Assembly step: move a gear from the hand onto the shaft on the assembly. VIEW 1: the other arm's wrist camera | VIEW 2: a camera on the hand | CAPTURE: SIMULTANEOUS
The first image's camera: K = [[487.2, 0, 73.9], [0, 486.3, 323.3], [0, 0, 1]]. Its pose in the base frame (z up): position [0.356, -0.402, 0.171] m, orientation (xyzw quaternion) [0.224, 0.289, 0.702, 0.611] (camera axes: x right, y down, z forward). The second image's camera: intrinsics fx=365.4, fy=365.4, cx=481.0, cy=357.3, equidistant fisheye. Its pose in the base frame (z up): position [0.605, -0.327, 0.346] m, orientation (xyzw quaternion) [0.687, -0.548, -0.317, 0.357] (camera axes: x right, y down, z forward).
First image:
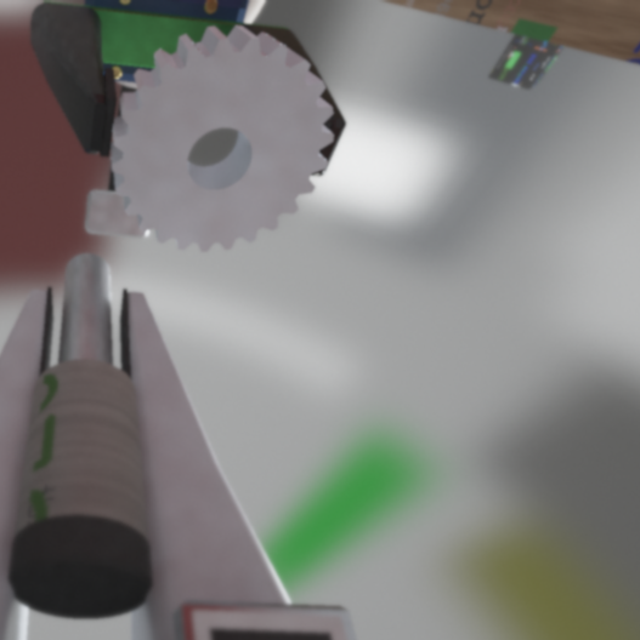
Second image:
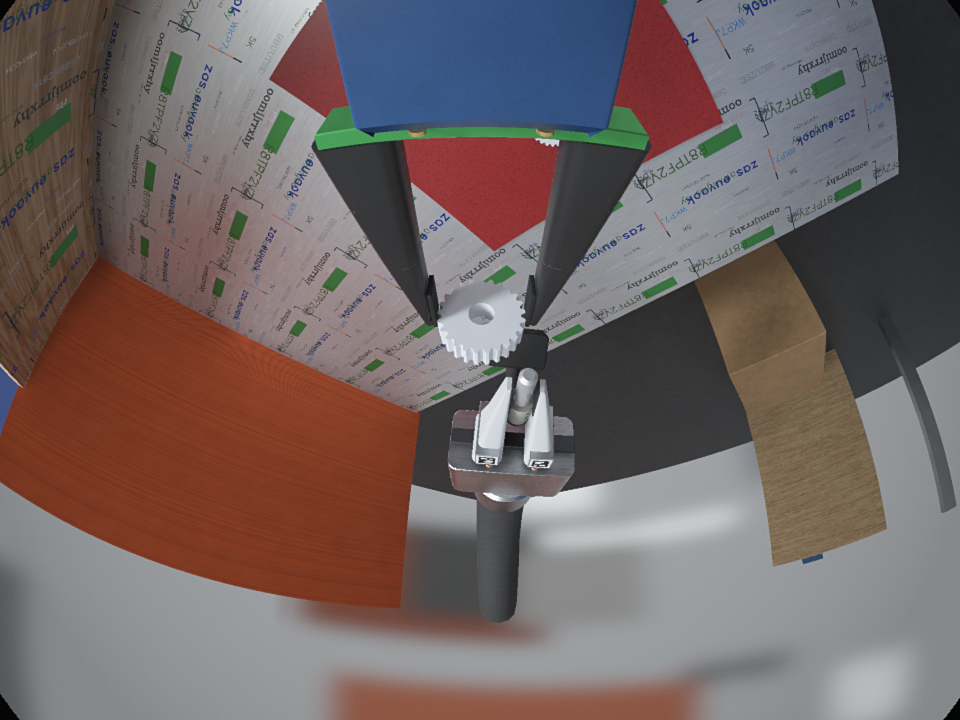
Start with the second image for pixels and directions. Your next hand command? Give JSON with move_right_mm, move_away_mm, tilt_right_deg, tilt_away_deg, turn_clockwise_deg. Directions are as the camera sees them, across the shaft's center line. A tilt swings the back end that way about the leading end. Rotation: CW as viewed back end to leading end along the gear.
{"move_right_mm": 29.1, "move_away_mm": -22.5, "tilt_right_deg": 0, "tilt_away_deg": 0, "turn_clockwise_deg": 0}
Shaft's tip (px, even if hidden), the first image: (87, 267)
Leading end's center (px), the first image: (219, 160)
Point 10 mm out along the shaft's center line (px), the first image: (88, 246)
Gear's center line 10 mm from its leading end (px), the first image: (211, 143)
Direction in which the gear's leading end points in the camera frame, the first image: [-0.03, 0.64, -0.77]
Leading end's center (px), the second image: (481, 326)
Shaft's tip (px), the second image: (528, 375)
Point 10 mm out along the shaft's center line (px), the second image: (531, 367)
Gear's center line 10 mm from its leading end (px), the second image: (481, 317)
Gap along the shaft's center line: 6.6 mm
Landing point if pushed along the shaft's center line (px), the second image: (481, 332)
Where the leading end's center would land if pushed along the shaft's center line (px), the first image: (225, 172)
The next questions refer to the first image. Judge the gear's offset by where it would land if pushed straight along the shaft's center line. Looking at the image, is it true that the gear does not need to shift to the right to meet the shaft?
Yes
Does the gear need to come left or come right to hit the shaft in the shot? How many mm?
Left, 33.1 mm
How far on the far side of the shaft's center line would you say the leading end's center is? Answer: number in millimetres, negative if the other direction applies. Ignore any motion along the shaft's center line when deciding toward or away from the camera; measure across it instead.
-16.1
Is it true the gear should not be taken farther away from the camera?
No
